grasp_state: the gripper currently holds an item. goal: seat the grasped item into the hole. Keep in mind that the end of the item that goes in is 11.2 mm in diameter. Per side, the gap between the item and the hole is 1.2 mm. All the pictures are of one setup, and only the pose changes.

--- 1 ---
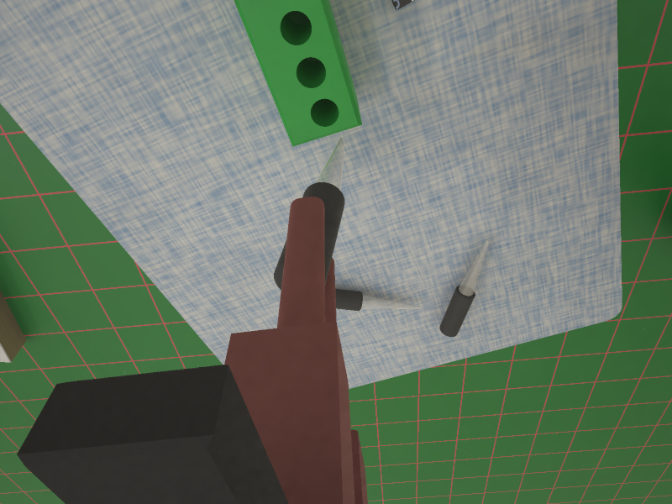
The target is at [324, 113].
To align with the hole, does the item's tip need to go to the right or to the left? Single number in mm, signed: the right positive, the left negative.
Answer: -7.6
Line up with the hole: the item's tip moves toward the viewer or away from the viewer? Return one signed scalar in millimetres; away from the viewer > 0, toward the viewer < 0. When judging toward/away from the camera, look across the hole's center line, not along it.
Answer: -3.5
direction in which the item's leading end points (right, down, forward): [0.15, -0.64, 0.76]

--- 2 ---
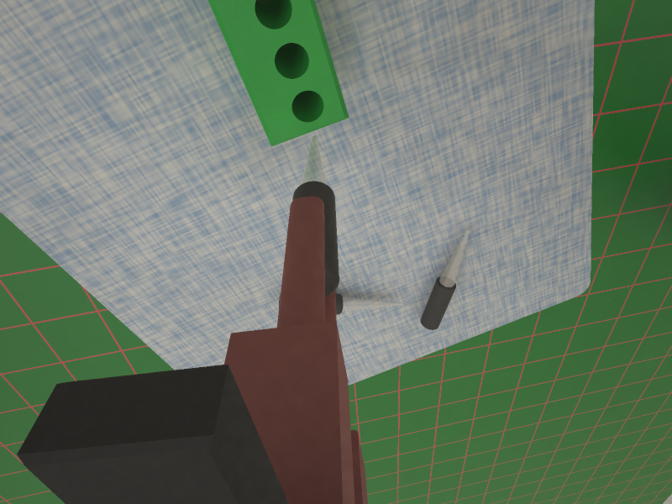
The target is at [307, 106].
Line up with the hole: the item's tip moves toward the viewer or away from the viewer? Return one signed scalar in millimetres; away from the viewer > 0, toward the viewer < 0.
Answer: -14.1
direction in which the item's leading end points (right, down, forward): [-0.03, -0.65, 0.76]

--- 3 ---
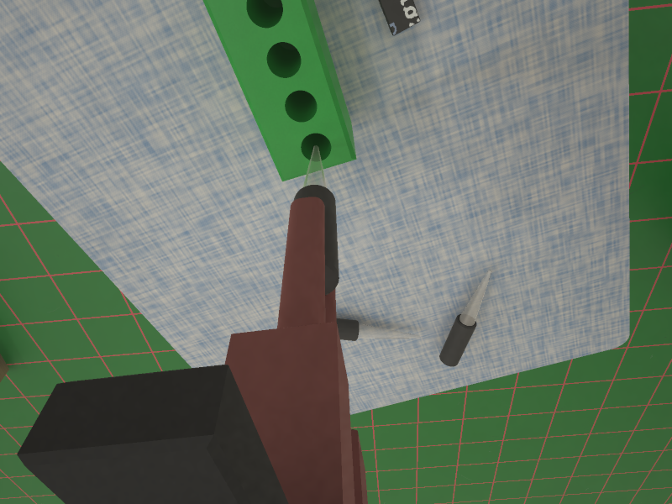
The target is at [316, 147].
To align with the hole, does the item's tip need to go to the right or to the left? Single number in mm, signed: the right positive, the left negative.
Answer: 0.0
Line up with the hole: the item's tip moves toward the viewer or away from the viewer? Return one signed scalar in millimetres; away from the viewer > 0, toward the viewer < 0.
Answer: 0.0
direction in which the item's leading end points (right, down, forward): [-0.02, -0.60, 0.80]

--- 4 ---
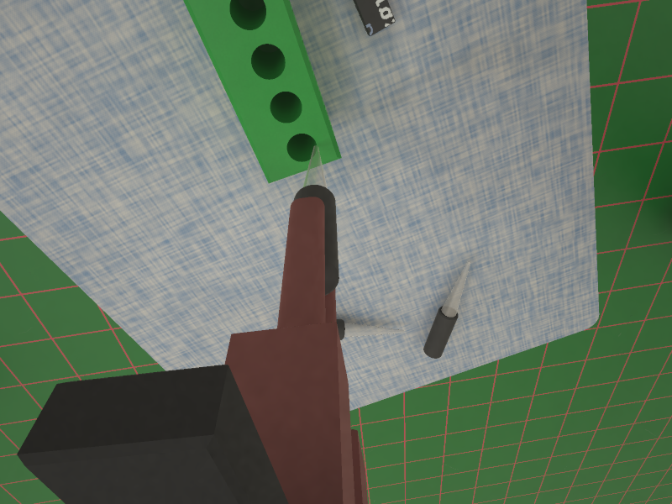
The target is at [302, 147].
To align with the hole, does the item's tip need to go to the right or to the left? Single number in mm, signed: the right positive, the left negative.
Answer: -6.3
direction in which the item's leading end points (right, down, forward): [-0.02, -0.60, 0.80]

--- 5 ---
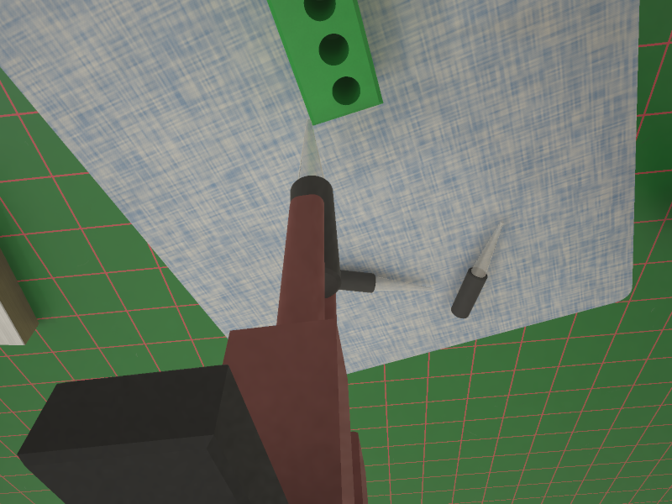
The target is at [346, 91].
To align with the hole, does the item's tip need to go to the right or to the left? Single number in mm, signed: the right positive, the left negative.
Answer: 17.6
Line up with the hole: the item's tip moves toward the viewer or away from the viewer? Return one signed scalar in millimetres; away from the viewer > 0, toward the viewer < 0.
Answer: -2.2
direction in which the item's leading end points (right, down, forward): [-0.06, -0.72, 0.69]

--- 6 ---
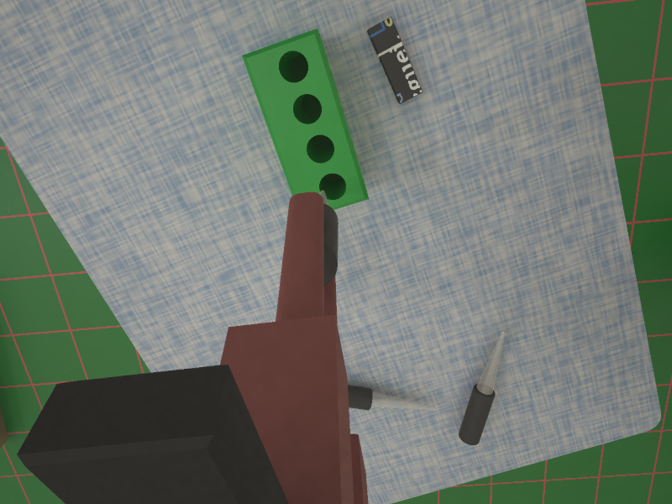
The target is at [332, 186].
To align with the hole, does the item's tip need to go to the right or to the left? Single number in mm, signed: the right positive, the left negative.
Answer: 4.5
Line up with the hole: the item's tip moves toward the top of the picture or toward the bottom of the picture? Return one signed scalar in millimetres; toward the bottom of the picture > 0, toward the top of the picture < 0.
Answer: 0.3
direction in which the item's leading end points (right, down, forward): [0.01, -0.35, 0.94]

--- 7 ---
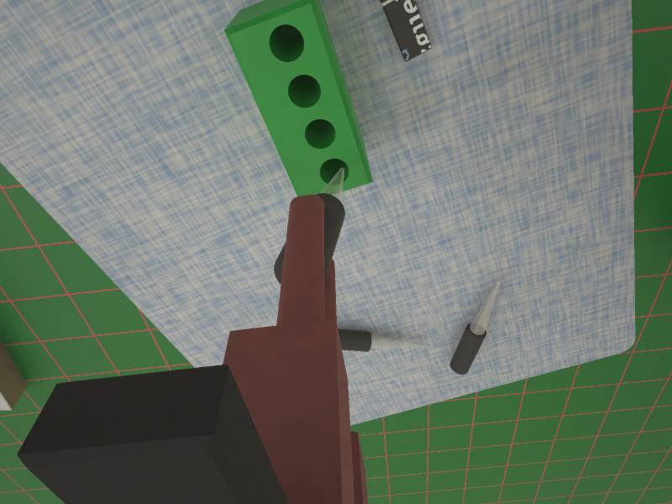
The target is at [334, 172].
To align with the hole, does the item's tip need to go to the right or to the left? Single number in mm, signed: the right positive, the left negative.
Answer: -3.7
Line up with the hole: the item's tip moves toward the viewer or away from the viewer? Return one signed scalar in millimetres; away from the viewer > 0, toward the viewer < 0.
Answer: 1.6
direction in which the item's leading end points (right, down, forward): [0.15, -0.48, 0.86]

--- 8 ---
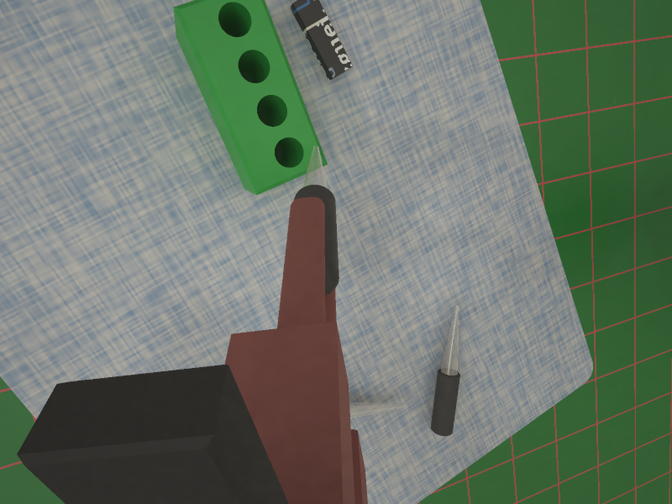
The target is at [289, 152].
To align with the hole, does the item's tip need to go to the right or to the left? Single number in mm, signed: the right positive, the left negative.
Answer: -10.8
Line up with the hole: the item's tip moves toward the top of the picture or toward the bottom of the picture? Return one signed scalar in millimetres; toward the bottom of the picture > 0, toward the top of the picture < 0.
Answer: 2.0
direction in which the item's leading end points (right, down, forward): [-0.02, -0.60, 0.80]
